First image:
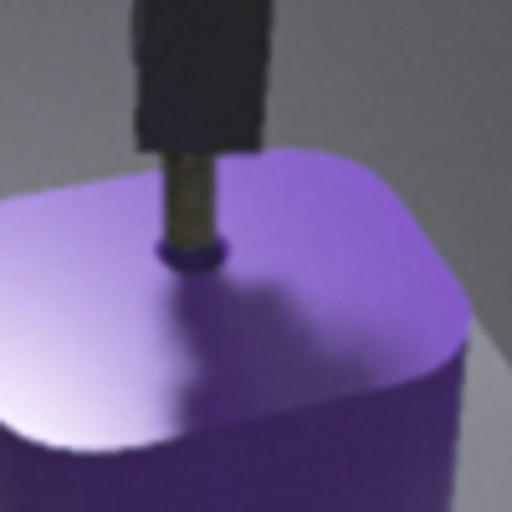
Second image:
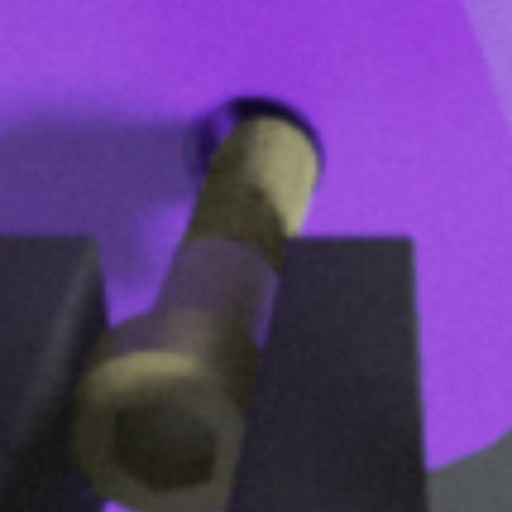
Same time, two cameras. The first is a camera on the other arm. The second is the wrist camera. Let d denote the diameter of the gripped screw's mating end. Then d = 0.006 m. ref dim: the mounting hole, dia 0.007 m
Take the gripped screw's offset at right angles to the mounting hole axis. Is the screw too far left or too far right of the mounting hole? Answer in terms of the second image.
right
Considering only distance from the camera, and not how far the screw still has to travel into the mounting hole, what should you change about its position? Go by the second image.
Move it farther from the camera
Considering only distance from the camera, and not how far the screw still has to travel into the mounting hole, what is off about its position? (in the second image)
It is too close to the camera
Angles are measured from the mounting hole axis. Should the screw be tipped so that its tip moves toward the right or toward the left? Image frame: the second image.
Its tip should move toward the left.
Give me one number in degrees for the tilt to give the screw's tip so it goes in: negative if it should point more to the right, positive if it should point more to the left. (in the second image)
+2°
